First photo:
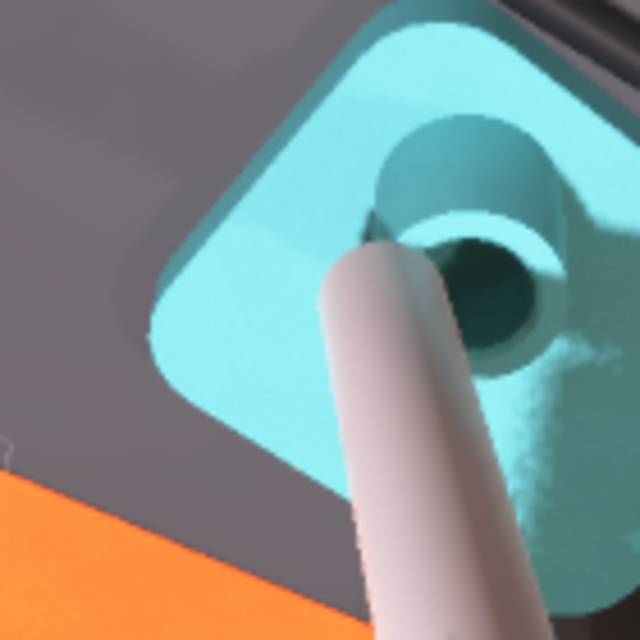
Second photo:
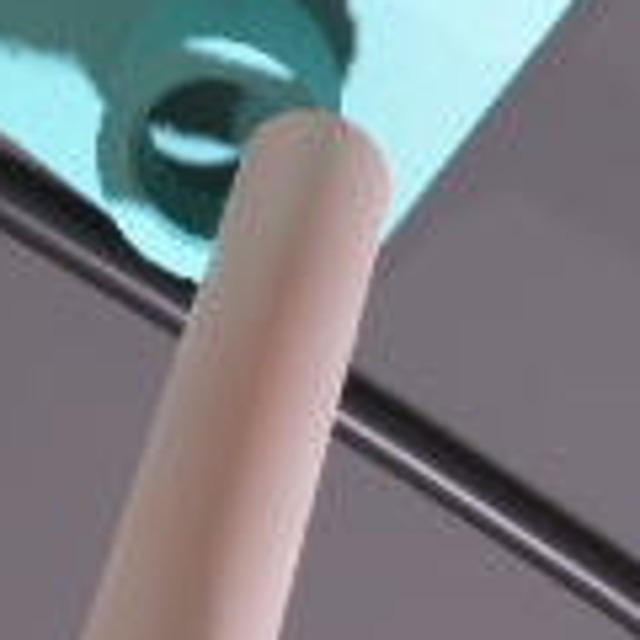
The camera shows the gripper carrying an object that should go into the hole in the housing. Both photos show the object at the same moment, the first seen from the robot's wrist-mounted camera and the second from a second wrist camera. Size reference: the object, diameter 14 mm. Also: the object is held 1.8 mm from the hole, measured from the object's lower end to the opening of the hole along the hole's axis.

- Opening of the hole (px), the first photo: [469, 300]
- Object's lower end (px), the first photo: [382, 302]
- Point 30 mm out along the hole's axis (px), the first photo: [470, 471]
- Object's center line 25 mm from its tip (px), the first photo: [405, 397]
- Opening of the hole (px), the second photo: [214, 165]
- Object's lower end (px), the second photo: [316, 181]
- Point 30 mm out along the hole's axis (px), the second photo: [184, 286]
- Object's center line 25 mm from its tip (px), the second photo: [269, 340]
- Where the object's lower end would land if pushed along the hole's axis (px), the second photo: [317, 174]
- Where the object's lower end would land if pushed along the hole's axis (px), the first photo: [382, 293]
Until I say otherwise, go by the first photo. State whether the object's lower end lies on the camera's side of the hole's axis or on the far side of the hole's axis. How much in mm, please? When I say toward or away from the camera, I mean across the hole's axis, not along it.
0.6 mm to the camera's side
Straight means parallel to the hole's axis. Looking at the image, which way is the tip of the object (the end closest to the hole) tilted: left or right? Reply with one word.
left
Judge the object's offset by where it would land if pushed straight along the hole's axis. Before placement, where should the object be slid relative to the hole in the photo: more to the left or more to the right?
It should be slid more to the right.
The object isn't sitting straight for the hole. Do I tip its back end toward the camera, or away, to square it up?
Away
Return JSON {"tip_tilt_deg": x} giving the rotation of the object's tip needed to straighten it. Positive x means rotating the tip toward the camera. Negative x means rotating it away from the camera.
{"tip_tilt_deg": 12}
